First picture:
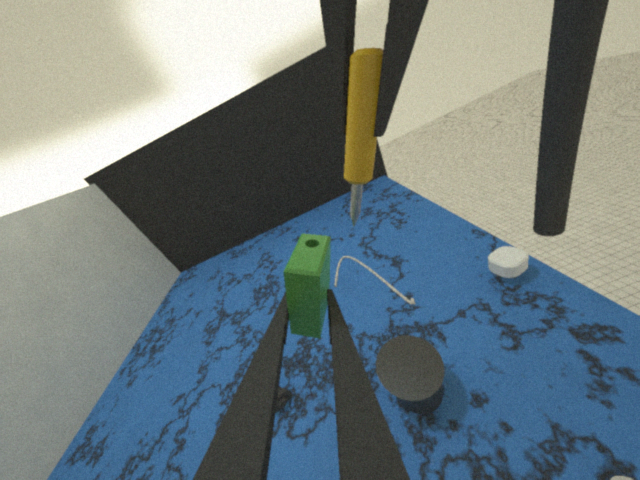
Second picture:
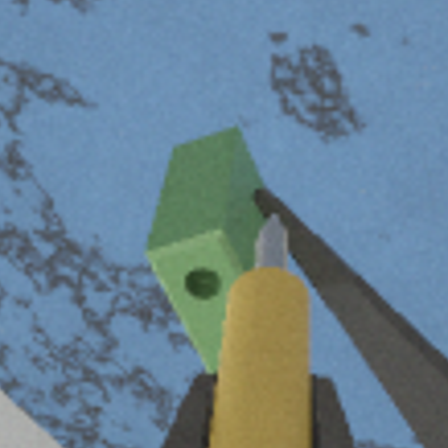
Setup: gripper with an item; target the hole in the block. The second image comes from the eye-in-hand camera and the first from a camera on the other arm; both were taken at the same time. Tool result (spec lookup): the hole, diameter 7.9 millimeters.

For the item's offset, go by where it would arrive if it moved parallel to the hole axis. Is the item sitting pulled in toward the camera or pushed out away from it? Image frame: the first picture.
Pushed out away from the camera, 10.8 mm.
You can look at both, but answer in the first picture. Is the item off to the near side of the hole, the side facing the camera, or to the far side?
far
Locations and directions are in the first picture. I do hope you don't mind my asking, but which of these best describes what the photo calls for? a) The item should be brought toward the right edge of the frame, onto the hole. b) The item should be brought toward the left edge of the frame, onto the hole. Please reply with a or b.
b
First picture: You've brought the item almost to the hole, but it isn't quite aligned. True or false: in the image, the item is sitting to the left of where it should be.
False
